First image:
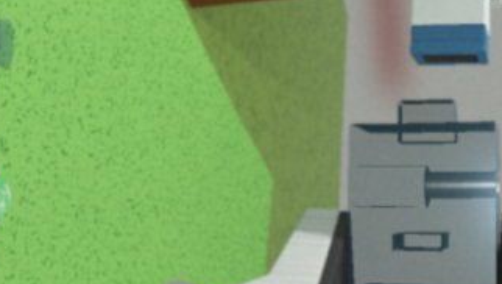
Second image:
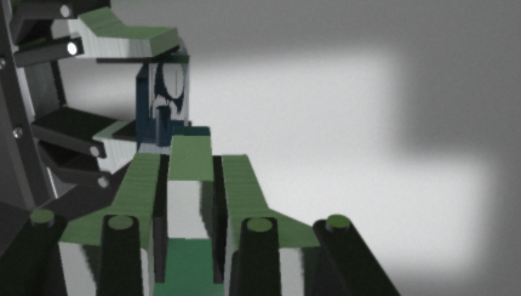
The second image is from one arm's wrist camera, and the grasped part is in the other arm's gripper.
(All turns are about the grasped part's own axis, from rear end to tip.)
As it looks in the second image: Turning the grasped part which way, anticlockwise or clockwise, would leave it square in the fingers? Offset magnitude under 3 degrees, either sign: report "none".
Anticlockwise
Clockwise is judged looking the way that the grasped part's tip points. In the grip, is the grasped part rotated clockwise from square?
No
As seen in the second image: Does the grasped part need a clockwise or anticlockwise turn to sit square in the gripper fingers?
Anticlockwise
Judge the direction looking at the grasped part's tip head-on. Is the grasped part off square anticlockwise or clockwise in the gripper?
Clockwise
